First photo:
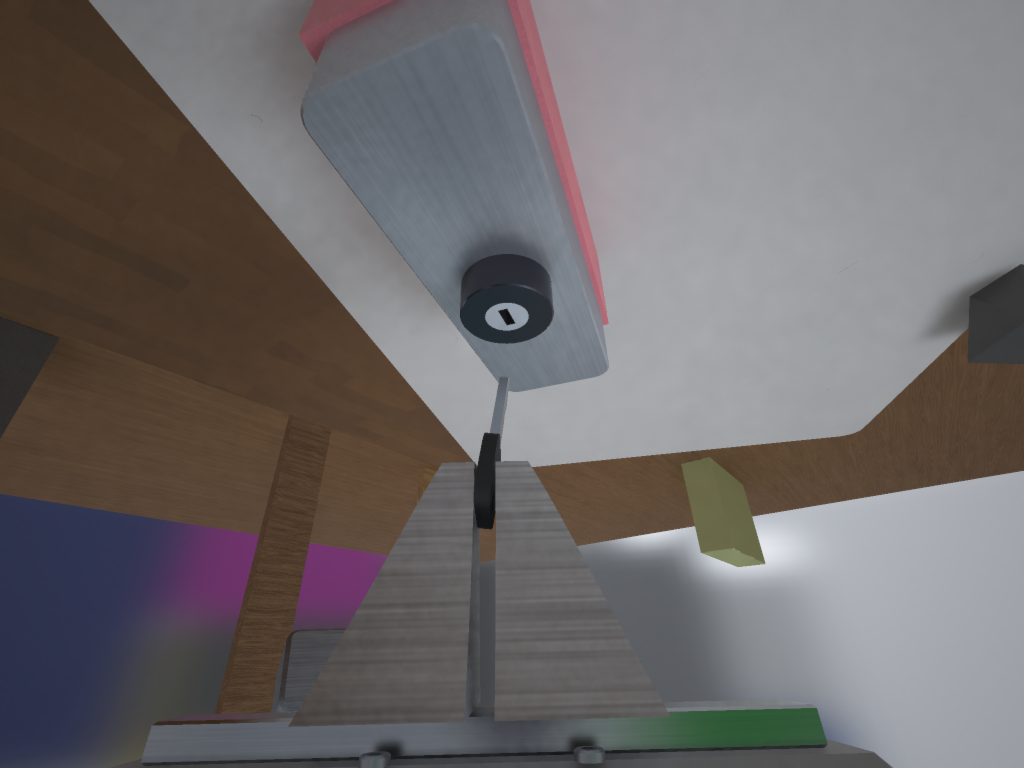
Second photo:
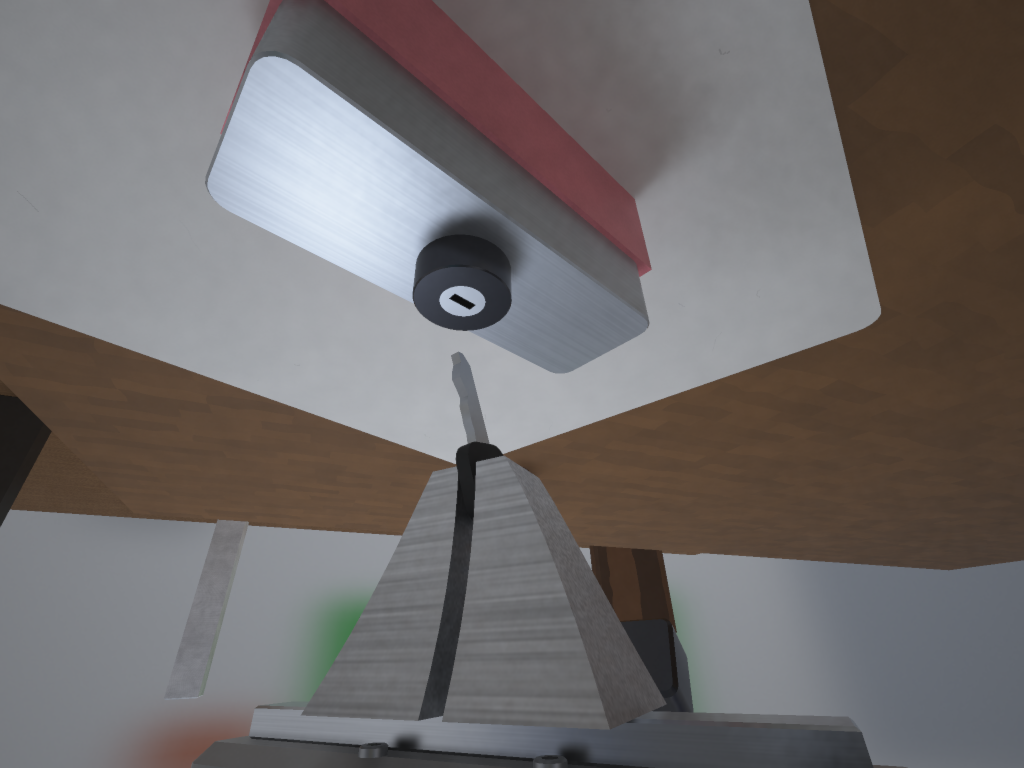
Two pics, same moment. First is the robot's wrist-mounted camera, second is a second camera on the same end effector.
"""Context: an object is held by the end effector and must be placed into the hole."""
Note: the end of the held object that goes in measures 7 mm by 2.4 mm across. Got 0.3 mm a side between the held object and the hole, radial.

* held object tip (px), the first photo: (505, 379)
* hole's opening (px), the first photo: (506, 317)
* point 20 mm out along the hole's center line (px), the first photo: (508, 373)
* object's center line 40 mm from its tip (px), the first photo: (484, 504)
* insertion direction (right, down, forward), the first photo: [-0.02, -0.86, 0.51]
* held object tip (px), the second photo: (456, 354)
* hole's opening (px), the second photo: (462, 301)
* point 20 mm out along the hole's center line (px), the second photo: (460, 360)
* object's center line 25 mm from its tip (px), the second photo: (479, 446)
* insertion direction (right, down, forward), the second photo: [-0.02, -0.86, 0.51]
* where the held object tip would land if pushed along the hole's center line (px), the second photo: (459, 295)
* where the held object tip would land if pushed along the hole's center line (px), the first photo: (504, 322)
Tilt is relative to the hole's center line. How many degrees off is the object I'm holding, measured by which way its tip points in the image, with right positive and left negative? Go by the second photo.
-15°
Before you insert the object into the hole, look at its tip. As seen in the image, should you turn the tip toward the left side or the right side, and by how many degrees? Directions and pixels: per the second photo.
The right side, 15 degrees
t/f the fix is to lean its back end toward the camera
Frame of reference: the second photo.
true
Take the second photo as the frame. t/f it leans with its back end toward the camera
false
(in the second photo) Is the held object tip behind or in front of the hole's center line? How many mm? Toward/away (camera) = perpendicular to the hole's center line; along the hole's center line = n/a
in front, 2.7 mm
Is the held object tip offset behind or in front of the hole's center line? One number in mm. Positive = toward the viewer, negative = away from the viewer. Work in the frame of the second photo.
2.7
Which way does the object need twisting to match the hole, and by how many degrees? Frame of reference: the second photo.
Counterclockwise, 19°
